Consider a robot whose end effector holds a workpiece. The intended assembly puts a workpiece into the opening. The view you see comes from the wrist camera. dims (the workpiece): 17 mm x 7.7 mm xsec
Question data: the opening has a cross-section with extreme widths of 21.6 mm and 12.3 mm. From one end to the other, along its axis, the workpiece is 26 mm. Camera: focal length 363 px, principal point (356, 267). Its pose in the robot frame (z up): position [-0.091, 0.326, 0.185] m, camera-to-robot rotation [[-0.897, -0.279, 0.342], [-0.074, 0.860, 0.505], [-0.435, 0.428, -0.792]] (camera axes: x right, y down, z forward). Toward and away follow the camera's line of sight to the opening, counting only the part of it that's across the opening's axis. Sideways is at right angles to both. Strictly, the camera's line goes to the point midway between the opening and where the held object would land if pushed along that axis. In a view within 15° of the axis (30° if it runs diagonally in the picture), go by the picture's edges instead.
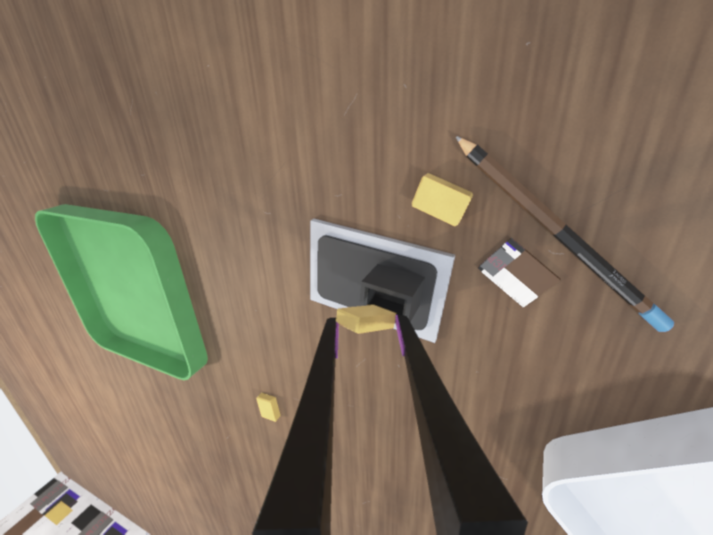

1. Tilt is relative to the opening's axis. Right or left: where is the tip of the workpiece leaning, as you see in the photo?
right
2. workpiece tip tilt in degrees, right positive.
32
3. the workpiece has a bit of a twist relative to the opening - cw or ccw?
ccw
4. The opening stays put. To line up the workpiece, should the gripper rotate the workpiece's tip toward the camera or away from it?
Rotate the tip 5° toward the camera.
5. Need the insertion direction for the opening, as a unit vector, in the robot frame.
[0.00, 0.00, -1.00]
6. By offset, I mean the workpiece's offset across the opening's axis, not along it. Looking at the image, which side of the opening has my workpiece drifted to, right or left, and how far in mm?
Right, 4 mm
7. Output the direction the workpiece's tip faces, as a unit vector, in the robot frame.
[-0.46, 0.27, -0.85]
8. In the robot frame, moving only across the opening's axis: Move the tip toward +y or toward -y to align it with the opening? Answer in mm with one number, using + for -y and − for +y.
0
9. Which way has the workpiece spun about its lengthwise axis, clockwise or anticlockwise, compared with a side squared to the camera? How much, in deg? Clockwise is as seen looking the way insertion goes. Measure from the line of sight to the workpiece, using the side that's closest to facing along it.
21° clockwise
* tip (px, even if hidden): (384, 315)
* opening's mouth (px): (384, 304)
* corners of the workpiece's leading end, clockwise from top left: (375, 307), (395, 314), (394, 325), (374, 317)
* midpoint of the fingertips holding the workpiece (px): (367, 319)
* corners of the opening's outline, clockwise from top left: (367, 289), (404, 301), (401, 319), (365, 307)
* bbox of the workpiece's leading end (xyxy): [374, 307, 395, 325]
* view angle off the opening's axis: 39°
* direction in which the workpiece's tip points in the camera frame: [0.76, 0.00, 0.65]
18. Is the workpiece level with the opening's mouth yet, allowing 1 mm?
no
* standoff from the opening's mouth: 9 mm
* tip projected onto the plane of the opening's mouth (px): (390, 307)
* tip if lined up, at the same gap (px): (377, 313)
